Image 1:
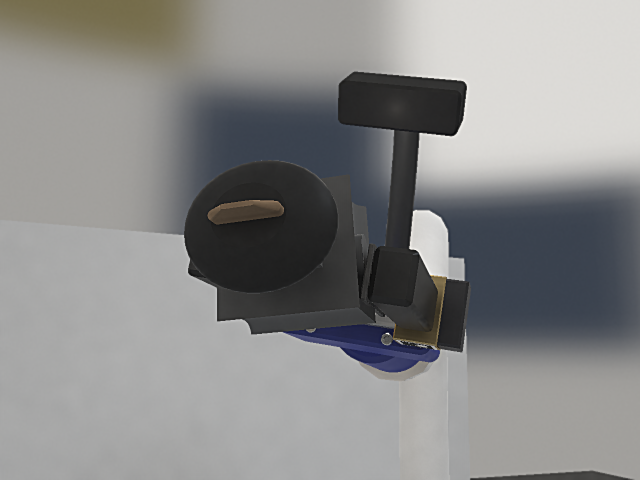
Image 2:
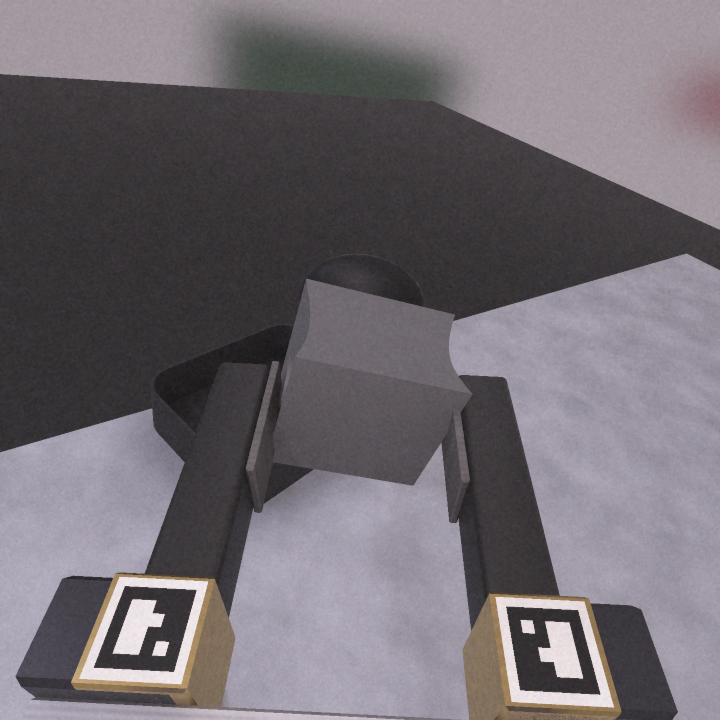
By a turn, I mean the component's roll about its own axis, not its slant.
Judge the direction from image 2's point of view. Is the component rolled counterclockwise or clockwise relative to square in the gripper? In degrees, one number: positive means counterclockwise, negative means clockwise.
-14
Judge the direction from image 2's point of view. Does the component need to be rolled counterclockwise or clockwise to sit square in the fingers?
counterclockwise
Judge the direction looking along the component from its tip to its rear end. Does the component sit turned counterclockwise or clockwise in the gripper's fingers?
counterclockwise
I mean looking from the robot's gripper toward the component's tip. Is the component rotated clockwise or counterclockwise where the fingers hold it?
clockwise
